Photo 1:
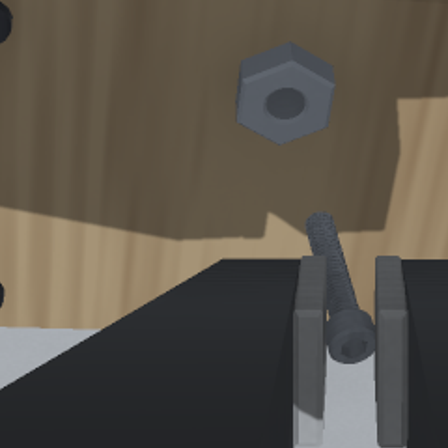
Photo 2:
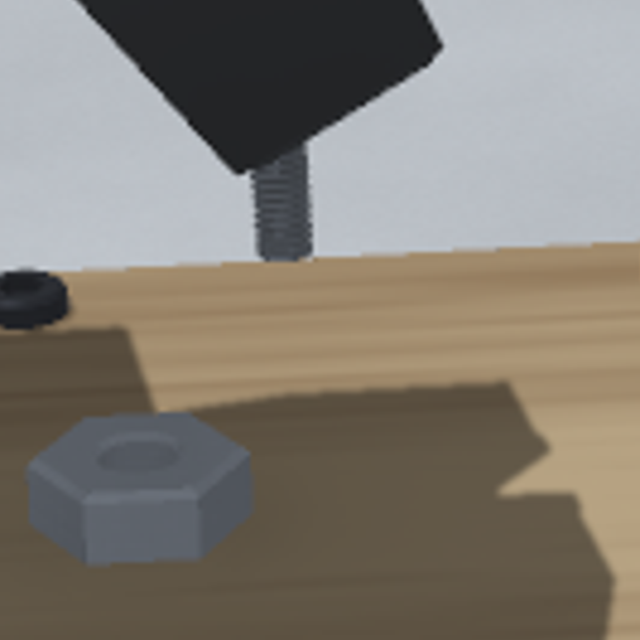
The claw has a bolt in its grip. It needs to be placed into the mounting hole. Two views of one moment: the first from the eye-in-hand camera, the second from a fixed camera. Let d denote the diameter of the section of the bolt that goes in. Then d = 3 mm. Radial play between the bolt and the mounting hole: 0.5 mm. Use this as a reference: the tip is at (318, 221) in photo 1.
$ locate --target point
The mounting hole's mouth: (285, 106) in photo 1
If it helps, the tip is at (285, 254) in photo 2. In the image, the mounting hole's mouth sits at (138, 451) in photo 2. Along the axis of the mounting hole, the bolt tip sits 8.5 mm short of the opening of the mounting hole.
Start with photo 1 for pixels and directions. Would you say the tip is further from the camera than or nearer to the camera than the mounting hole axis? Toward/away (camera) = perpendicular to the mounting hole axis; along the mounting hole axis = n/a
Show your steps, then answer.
Photo 1: tip at (318, 221), mounting hole at (285, 106)
Photo 2: tip at (285, 254), mounting hole at (138, 451)
Let g be the gap along the axis, d the offset away from photo 1's camera, and s the offset to the right in photo 1
s ≈ 2.1 mm
In photo 1 it looks 11.9 mm out along the axis: 0.62 g + 0.78 d - 0.01 s = 11.9
In photo 2 it looks 9.4 mm out along the axis: 0.91 g + 0.09 d + 0.41 s = 9.4
Solving: g = 8.5 mm, d = 8.5 mm
So: Further
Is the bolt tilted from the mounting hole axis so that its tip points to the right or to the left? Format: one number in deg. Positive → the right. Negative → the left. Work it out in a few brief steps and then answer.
Tip at (318, 221)
10 mm back along its center line: (338, 293)
If it were straight, that would be at (327, 295)
The difference has a component of 11.8 px to the right
At about 10.52 px/mm, that's 11.8 / 10.52 = 1.1 mm
Its rear end leans asin(1.1 / 10) = 6° that way, so its tip points to the left
So: -6
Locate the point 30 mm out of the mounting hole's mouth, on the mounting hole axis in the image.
(306, 328)
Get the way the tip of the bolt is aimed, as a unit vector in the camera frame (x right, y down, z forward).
[-0.21, -0.49, 0.85]
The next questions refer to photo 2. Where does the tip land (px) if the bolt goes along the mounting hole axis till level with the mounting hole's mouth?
(290, 411)
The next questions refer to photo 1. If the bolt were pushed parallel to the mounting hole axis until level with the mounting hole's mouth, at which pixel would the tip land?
(312, 166)
